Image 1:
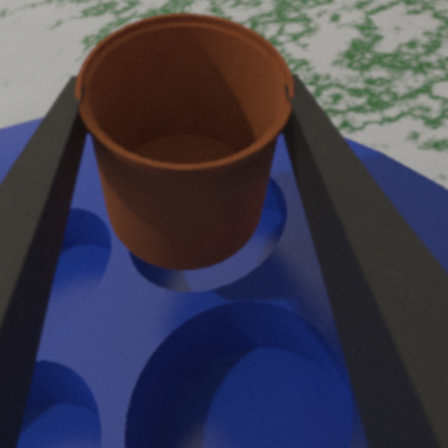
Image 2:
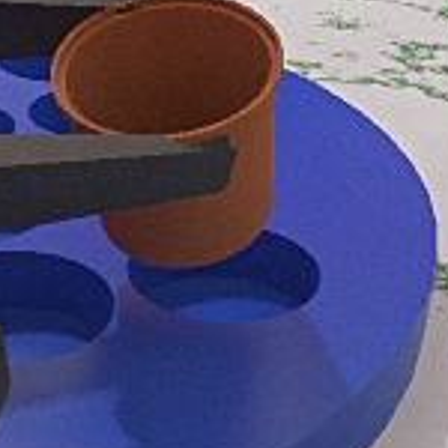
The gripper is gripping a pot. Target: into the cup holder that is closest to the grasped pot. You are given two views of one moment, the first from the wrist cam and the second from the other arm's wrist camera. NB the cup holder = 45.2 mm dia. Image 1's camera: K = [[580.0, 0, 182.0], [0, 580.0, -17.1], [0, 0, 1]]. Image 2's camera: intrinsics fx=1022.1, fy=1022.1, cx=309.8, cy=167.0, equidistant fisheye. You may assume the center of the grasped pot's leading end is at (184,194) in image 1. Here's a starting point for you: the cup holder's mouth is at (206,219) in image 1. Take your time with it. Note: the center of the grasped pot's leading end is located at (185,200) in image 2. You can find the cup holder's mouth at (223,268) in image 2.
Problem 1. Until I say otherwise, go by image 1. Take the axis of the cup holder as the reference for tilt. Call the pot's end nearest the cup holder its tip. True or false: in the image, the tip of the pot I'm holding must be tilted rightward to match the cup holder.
True
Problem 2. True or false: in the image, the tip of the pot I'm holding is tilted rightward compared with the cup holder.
False
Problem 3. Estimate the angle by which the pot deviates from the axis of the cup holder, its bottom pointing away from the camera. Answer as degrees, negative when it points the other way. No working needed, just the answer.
16.9
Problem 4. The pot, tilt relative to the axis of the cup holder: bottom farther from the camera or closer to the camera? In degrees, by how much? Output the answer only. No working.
farther, 16.9°
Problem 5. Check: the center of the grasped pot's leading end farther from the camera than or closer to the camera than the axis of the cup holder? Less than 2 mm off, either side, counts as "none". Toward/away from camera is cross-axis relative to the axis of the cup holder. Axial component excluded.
closer
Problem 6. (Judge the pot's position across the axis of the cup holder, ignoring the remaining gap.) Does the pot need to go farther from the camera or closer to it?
Farther from the camera, by 9 mm.
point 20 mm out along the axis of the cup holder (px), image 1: (185,162)
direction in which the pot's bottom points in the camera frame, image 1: [0.00, 0.82, 0.57]
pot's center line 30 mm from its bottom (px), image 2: (171,96)
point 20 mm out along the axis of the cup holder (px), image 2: (228,190)
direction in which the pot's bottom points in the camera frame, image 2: [0.01, 0.71, 0.70]
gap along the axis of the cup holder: 18 mm
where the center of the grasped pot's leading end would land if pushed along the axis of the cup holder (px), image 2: (182,271)
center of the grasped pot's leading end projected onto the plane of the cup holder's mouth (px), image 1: (204,248)
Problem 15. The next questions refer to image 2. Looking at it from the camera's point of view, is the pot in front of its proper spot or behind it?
front
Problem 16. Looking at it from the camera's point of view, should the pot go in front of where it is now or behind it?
behind
